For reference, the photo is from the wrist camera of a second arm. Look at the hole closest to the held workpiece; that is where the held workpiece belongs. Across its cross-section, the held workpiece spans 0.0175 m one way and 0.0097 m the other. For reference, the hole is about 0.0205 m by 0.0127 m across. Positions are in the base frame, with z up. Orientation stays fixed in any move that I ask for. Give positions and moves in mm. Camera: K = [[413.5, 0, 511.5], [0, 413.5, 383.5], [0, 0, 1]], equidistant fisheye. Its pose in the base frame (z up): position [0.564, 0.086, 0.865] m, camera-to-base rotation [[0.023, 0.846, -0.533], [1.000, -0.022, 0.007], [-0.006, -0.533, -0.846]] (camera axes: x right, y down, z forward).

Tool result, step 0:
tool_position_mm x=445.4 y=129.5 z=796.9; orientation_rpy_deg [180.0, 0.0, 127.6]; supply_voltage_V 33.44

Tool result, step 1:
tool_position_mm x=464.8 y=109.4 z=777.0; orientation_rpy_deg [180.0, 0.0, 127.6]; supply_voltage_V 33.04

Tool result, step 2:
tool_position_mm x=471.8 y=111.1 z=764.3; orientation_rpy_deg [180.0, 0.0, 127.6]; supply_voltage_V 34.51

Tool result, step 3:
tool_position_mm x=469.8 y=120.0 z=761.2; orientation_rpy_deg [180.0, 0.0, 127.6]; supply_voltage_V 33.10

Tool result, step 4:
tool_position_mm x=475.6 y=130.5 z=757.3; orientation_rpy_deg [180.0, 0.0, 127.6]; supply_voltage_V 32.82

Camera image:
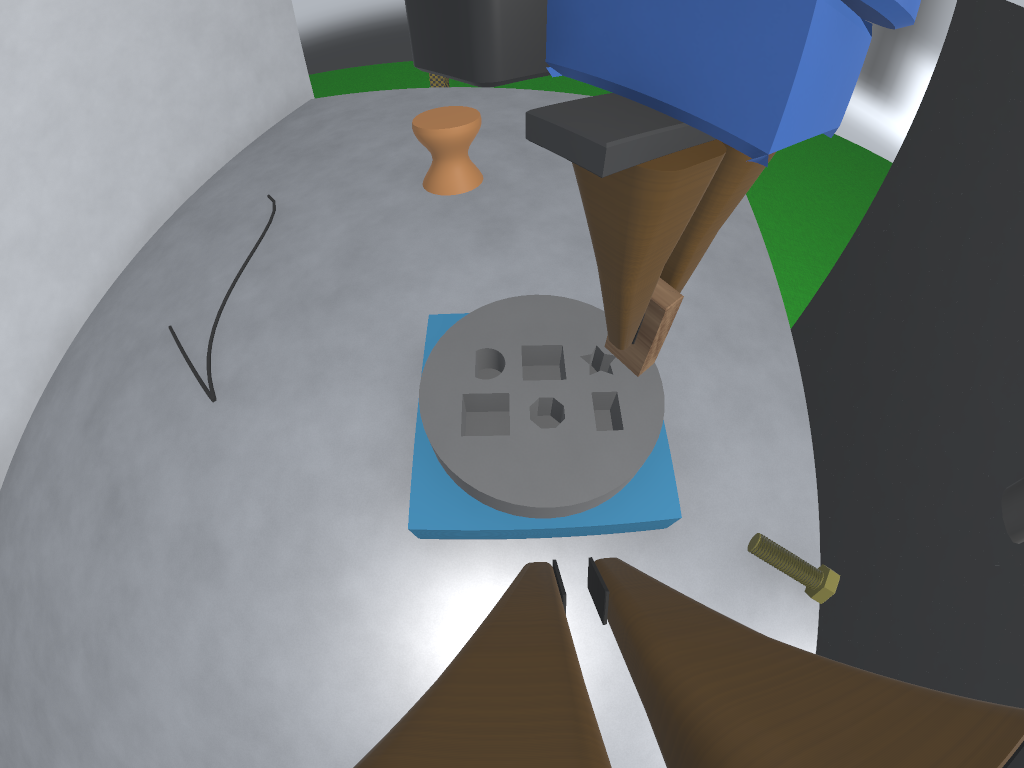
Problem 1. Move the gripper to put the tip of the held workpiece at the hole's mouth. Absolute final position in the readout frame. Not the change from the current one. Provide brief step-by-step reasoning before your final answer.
Now at x=475.6 y=130.5 z=757.3
Move by x=-0.1 y=-0.1 z=-43.8
x: 475.6 - 0.1 = 475.5
y: 130.5 - 0.1 = 130.4
z: 757.3 - 43.8 = 713.5
Answer: x=475.5 y=130.4 z=713.5
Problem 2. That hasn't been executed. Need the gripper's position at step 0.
x=445.4 y=129.5 z=796.9
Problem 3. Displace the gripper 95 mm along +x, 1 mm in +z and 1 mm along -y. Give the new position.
x=570.6 y=129.5 z=758.3
